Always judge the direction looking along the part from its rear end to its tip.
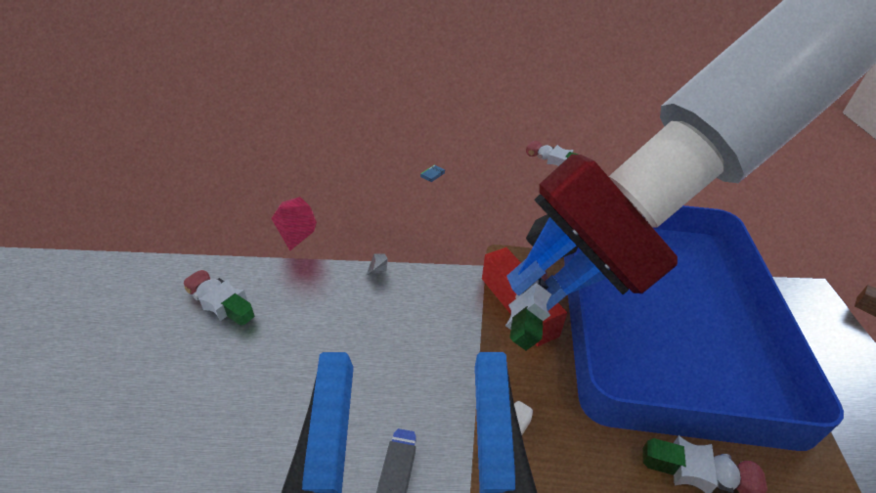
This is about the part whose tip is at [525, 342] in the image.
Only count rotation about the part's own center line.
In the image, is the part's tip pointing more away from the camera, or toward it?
Toward
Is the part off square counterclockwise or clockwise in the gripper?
Clockwise
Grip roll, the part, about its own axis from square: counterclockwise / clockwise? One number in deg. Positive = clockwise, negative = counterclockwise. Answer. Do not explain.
7.7
